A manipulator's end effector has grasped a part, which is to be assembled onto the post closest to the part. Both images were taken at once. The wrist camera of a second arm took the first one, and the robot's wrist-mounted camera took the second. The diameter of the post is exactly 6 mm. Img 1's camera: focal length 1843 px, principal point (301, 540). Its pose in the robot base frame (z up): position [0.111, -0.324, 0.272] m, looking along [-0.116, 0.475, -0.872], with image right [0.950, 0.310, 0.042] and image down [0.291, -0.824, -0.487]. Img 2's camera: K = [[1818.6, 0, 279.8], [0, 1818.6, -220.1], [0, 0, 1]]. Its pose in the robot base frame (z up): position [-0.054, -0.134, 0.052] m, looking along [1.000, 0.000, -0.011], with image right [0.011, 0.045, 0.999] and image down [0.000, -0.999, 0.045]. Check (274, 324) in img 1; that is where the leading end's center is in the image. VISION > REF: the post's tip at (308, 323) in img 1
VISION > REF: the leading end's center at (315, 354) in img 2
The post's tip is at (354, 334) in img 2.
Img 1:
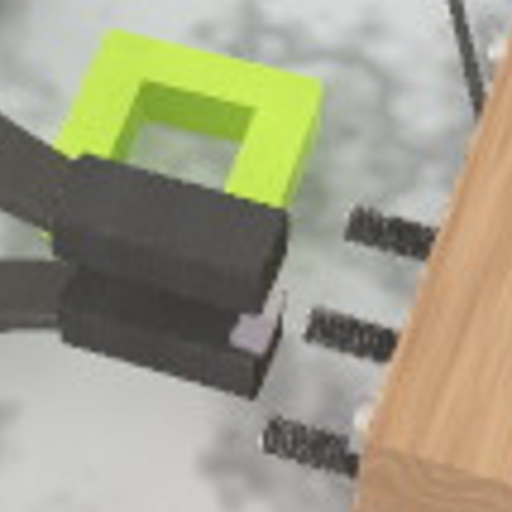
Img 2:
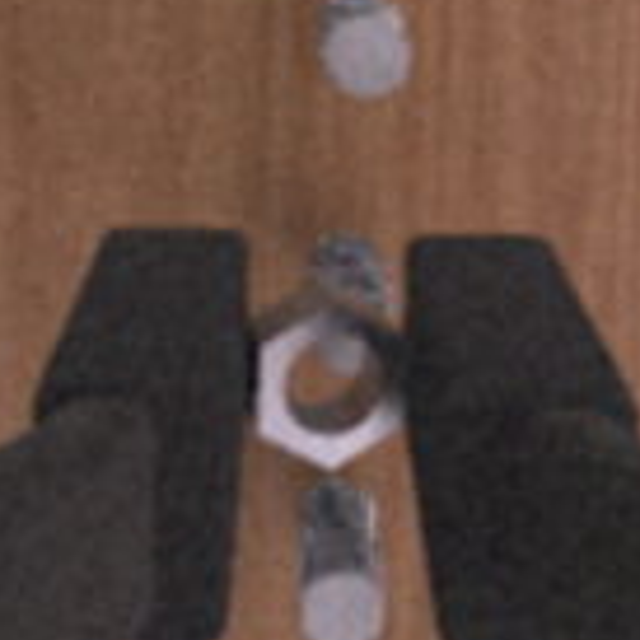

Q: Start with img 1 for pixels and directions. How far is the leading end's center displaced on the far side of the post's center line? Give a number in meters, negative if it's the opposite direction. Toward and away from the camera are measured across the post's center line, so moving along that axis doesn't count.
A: 0.0023

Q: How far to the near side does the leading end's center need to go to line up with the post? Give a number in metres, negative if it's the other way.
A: 0.0023
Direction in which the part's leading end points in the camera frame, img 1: [0.93, 0.34, 0.12]
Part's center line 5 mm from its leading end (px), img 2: (333, 385)
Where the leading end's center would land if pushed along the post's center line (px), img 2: (314, 332)
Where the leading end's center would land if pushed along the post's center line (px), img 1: (307, 334)
